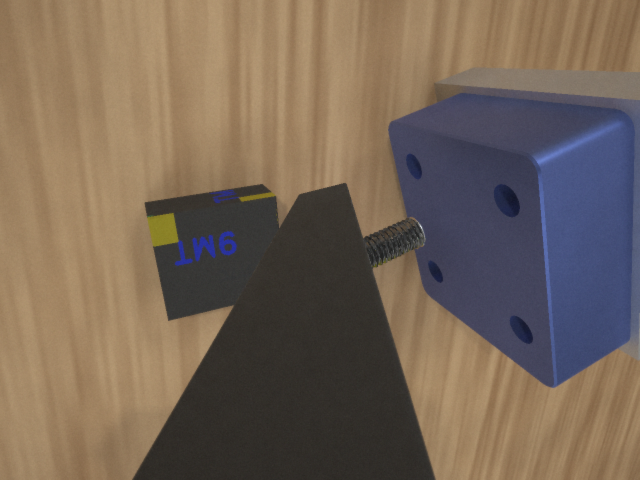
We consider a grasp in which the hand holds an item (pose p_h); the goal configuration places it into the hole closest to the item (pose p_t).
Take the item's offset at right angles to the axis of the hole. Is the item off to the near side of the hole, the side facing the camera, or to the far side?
near
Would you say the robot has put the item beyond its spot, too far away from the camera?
No
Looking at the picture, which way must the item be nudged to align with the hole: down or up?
Down
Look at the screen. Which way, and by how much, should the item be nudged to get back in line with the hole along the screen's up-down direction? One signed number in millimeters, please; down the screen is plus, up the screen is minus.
+2.9 mm
